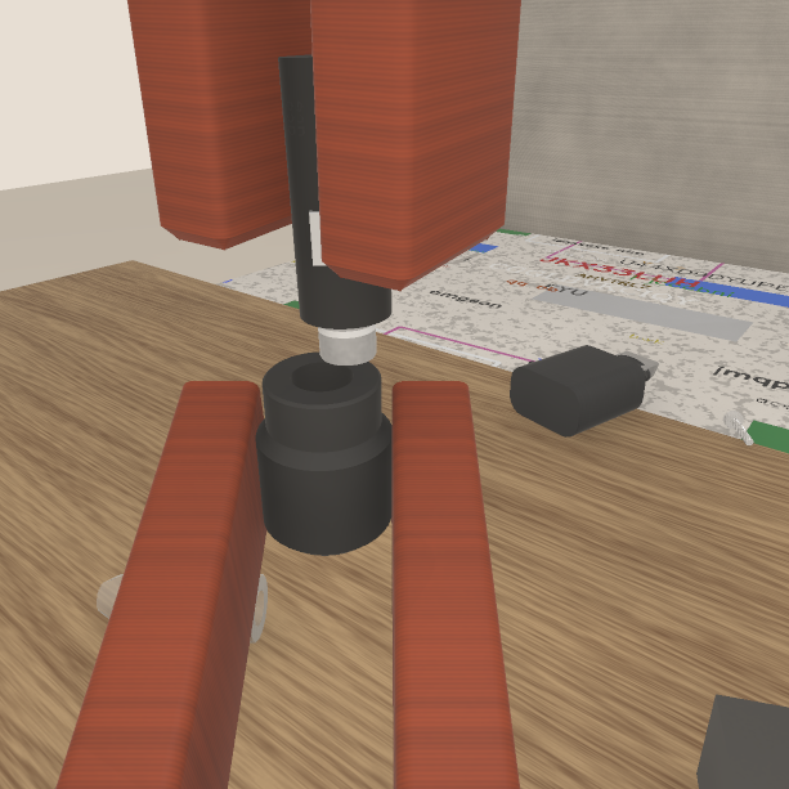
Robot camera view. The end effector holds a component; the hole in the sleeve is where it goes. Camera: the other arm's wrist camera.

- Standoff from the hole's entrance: 3.8 mm
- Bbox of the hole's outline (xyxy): [290, 362, 353, 391]

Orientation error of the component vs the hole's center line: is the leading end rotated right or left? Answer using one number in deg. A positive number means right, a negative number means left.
1.5

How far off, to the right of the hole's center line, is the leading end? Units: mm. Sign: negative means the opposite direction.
3.5

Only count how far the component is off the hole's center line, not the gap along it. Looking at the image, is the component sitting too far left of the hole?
No
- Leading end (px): [348, 354]
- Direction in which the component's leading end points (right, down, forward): [0.03, 0.91, 0.42]

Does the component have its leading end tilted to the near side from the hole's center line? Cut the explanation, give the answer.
Yes

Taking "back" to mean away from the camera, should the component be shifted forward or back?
back
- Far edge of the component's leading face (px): [347, 343]
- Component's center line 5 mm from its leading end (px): [346, 317]
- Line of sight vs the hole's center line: 62.0 degrees
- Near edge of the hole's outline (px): [322, 391]
